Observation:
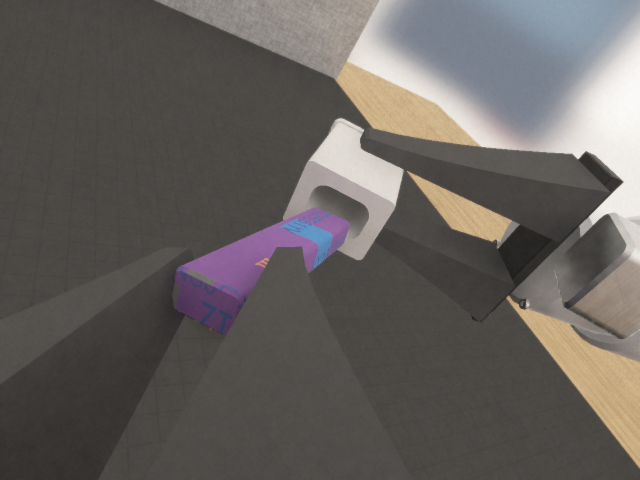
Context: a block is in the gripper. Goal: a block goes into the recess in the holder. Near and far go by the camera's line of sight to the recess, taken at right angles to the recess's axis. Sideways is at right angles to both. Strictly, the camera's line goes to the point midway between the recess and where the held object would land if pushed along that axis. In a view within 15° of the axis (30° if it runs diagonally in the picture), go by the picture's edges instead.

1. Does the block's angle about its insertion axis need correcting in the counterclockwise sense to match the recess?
No.

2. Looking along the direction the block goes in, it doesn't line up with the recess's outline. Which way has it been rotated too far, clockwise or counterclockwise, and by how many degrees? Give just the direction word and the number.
counterclockwise 10

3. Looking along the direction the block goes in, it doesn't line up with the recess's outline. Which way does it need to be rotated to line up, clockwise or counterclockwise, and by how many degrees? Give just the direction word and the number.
clockwise 10

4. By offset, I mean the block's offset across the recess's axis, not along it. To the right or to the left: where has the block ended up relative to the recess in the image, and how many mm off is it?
To the left, 0.7 mm

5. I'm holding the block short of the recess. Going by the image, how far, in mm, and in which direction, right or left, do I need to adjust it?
0.7 mm, right

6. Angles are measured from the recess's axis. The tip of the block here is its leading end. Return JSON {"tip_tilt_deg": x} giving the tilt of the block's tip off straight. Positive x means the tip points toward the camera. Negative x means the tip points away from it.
{"tip_tilt_deg": -14}

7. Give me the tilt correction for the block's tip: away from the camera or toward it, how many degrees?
Toward the camera, 14°

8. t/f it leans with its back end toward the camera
true

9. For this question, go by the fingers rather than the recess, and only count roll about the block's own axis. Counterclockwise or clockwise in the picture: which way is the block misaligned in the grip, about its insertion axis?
clockwise

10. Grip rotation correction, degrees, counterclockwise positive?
+20°

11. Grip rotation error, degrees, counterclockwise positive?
-20°

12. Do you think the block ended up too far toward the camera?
No

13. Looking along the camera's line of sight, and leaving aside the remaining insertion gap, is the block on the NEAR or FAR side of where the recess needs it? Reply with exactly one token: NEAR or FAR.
FAR

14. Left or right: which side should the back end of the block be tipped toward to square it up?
Right

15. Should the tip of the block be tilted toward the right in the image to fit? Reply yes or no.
no
